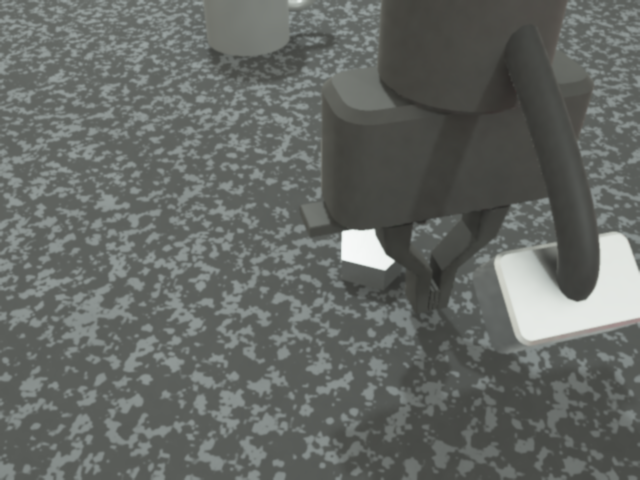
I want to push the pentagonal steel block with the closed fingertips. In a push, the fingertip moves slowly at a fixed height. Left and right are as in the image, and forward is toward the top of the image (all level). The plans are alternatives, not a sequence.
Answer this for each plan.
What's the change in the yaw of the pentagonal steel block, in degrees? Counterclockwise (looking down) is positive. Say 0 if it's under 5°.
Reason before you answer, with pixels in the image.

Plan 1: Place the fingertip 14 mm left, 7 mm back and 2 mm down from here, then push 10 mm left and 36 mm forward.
Center of mass: [371, 255]
Path: [401, 311] to [377, 264]
Looking along the push, its line passes 1 mm right of the center of mass.
That leaves almost no lever to turn it.
Answer: 0

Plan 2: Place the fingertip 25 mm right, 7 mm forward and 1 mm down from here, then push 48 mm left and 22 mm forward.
Center of mass: [371, 255]
Path: [470, 291] to [378, 263]
Looking along the push, its line passes 6 mm left of the center of mass.
Pushing on the left turns it clockwise.
Answer: -28

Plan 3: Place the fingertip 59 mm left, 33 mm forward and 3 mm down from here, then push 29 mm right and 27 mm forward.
Center of mass: [371, 255]
Path: [315, 260] to [363, 231]
Looking along the push, its line passes 19 mm left of the center of mass.
Pushing on the left turns it clockwise.
Answer: -39

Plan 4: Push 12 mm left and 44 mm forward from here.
Center of mass: [371, 255]
Path: [426, 299] to [395, 245]
Looking along the push, its line passes 16 mm right of the center of mass.
Pushing on the right turns it counterclockwise.
Answer: 38

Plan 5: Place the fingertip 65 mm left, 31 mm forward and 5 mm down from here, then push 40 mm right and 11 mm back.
Center of mass: [371, 255]
Path: [304, 266] to [376, 280]
Looking along the push, its line passes 16 mm right of the center of mass.
Pushing on the right turns it counterclockwise.
Answer: 56

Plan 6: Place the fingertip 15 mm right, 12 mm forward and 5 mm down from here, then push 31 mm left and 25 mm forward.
Center of mass: [371, 255]
Path: [450, 290] to [390, 259]
Looking along the push, its line passes 6 mm right of the center of mass.
Pushing on the right turns it counterclockwise.
Answer: 15
